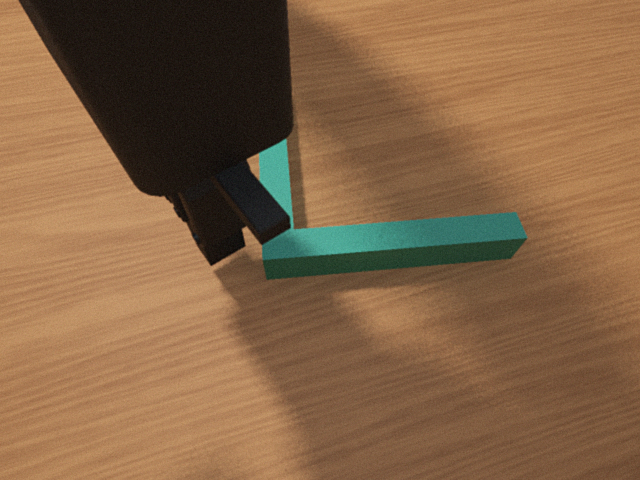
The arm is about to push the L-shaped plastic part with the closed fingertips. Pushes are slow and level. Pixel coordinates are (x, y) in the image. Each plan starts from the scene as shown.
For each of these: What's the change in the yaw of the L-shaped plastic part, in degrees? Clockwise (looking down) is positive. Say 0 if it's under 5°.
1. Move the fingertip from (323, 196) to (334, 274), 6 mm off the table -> 0
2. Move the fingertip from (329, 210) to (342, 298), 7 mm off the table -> 0
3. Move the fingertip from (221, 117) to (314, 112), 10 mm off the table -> 25
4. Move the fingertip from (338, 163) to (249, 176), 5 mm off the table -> -17
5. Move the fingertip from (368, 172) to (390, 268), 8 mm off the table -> 10
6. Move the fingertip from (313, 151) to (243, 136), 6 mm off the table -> -20
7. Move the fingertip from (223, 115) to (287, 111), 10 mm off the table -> 16
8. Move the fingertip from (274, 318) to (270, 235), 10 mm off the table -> 16
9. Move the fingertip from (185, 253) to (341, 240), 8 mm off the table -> -26
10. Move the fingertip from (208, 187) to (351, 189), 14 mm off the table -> 0
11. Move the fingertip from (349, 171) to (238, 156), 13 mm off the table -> -10
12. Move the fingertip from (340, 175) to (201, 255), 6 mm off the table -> -27
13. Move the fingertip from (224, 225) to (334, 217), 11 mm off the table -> -25
